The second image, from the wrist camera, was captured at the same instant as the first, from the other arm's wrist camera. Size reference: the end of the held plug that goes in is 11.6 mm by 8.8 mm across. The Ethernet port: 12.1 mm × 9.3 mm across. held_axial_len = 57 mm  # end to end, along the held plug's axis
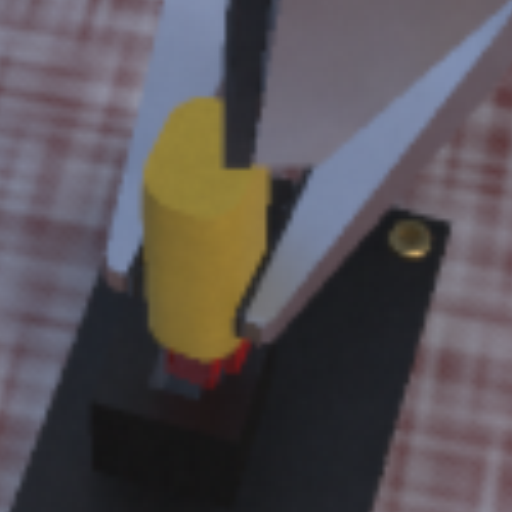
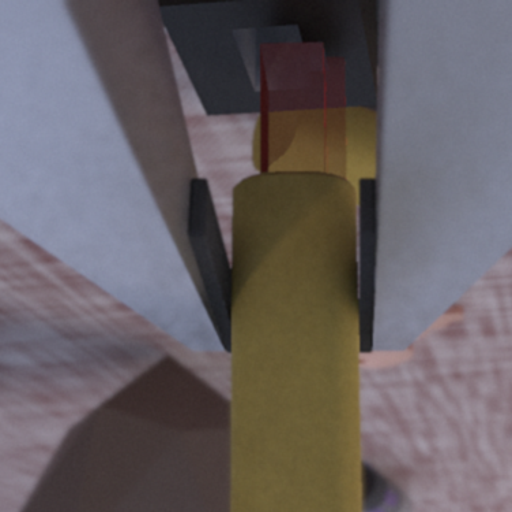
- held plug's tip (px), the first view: (206, 345)
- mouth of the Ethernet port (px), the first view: (186, 354)
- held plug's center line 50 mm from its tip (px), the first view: (205, 183)
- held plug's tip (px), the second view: (294, 67)
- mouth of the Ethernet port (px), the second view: (275, 59)
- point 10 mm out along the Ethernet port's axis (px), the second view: (273, 139)
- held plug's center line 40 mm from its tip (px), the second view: (297, 430)
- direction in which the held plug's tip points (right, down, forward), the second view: [-0.02, -0.98, 0.19]
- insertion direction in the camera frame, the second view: [0.00, -0.95, 0.30]
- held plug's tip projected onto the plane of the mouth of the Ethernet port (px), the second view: (295, 52)
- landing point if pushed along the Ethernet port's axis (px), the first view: (205, 352)
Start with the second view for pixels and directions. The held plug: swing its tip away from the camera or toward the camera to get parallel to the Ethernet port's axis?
away
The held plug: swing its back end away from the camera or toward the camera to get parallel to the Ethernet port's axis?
toward
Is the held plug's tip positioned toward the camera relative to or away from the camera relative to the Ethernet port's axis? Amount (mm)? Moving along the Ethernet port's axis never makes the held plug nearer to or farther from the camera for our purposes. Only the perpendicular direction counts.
toward, 2 mm
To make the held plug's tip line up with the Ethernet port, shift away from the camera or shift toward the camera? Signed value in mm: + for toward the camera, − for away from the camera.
-2
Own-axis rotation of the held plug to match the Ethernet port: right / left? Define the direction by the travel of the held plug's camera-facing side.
left
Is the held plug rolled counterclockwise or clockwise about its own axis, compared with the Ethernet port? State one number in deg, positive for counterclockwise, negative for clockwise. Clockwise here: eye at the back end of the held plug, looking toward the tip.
-7
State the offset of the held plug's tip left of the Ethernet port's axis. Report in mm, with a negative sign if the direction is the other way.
-2
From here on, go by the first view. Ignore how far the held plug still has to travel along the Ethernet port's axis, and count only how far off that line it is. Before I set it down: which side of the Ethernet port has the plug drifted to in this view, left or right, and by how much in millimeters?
Right, 3 millimeters
